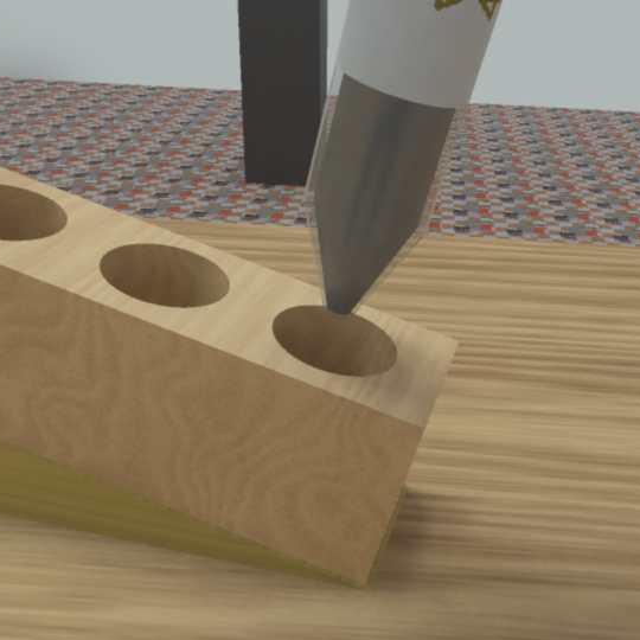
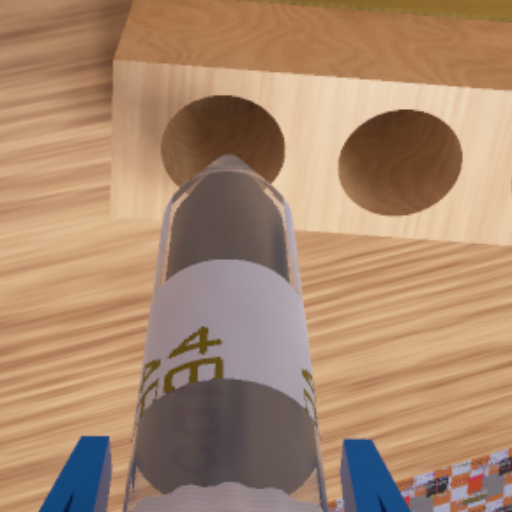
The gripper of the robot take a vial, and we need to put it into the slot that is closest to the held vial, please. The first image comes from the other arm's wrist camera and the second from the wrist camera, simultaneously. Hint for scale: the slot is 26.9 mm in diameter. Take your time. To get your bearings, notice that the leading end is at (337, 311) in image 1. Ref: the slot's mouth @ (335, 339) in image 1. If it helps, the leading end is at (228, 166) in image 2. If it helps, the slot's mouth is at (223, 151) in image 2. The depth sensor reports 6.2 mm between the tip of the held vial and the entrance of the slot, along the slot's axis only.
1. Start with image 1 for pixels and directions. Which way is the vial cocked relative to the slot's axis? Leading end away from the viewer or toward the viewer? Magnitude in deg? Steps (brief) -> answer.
If it were straight, the vial would be seen about 62° from end-on
It's seen about 62° from end-on
Its back end leans 62 - 62 = 0°
Final answer: 0°

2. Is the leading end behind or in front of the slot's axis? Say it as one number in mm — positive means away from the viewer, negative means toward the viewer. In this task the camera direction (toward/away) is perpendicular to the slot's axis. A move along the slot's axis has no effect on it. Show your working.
Image 1: leading end at (337, 311), slot at (335, 339)
Image 2: leading end at (228, 166), slot at (223, 151)
Let g be the gap along the axis, d the offset away from image 1's camera, and s the offset to the right in image 1
s ≈ -1.1 mm
In image 1 it looks 5.5 mm out along the axis: 0.87 g + 0.49 d = 5.5
In image 2 it looks 3.2 mm out along the axis: 0.5 g + 0.86 d + 0.09 s = 3.2
Solving: g = 6.2 mm, d = 0.2 mm
Final answer: 0.2

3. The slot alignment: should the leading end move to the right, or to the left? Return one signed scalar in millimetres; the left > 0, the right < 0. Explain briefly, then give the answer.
Leading end at (337, 311), slot at (335, 339)
Gap along the axis ≈ 6.2 mm
Pushed straight in, it lands at (330, 336)
Its miss has a component of 5.5 px to the left
Scale that way ≈ 4.82 px/mm
Offset = 5.5 / 4.82 = 1.1 mm
Final answer: -1.1

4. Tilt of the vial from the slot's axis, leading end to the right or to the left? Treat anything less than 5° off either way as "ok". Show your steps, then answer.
Leading end at (337, 311)
50 mm back along its center line: (408, 60)
If it were straight, that would be at (408, 60)
The difference has a component of 0.0 px to the left
At about 5.87 px/mm, that's 0.0 / 5.87 = 0.0 mm
Its back end leans asin(0.0 / 50) = 0° that way
Final answer: ok

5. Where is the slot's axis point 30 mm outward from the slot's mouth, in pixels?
(374, 205)

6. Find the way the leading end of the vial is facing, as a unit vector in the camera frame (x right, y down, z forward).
[-0.27, 0.78, 0.56]

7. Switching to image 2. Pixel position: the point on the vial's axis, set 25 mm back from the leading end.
(227, 238)

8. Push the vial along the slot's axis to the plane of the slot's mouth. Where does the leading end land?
(228, 151)
